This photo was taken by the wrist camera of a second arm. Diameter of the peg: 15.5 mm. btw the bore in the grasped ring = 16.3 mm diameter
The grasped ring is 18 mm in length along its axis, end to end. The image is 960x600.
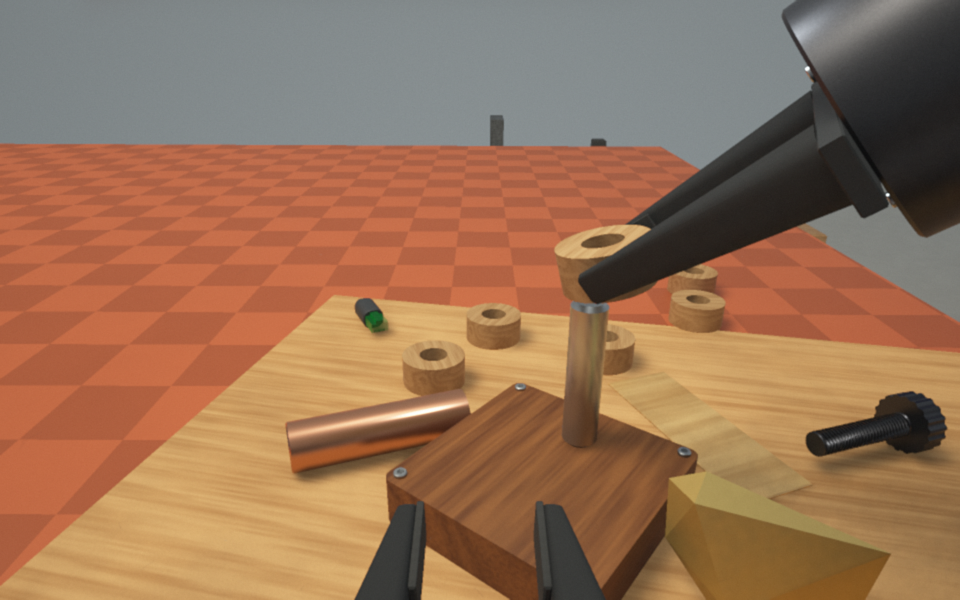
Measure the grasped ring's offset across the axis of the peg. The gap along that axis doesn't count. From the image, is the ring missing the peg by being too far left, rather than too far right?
No

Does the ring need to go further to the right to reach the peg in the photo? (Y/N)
N

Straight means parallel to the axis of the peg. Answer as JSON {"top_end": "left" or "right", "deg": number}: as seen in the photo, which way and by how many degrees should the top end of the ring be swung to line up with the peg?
{"top_end": "right", "deg": 14}

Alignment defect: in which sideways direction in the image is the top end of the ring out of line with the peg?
Left

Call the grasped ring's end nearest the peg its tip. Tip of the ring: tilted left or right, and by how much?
Right by 14°

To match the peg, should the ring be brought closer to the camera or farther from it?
Farther
